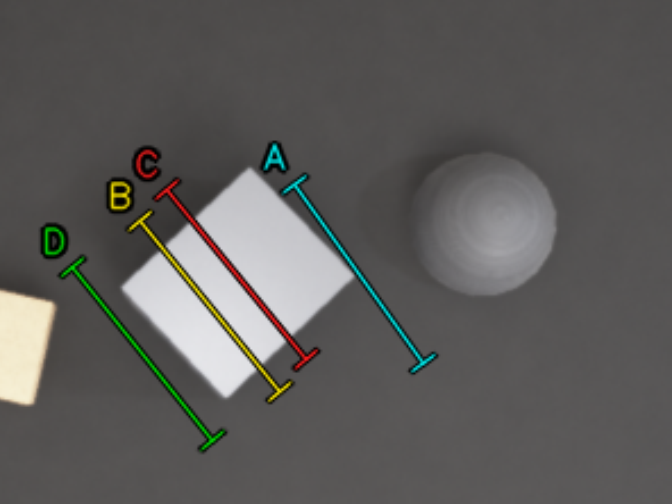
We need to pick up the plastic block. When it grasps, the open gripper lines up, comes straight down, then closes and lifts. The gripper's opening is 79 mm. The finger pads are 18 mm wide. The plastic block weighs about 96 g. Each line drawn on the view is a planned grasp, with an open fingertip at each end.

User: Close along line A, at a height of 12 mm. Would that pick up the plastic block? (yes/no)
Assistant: no
